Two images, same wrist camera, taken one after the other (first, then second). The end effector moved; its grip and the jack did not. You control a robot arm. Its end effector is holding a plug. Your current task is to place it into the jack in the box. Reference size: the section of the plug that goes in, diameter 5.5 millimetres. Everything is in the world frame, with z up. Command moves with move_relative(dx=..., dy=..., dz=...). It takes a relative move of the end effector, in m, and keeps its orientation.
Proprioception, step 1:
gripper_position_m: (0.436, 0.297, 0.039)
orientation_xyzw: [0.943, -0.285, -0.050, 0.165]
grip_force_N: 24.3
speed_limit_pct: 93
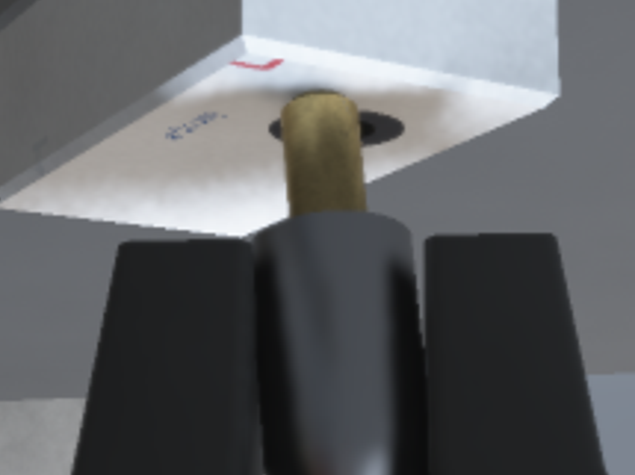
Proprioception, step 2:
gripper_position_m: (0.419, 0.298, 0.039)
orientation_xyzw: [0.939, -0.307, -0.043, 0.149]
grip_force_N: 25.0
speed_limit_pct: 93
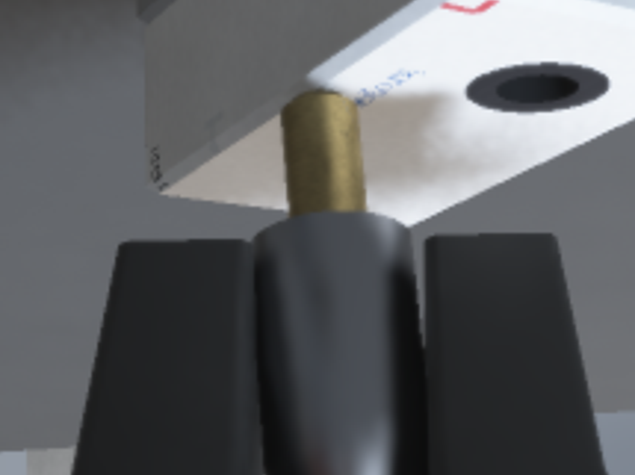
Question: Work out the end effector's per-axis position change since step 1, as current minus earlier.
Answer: (-0.017, 0.001, 0.000)
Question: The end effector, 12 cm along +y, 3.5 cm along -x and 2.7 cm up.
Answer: move_relative(dx=-0.035, dy=0.120, dz=0.027)
